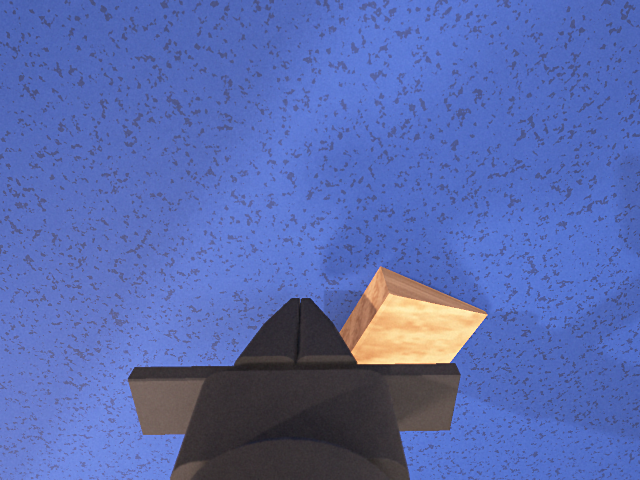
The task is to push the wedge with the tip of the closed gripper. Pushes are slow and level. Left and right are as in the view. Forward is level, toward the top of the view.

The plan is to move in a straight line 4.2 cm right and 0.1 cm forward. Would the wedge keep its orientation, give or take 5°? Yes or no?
No
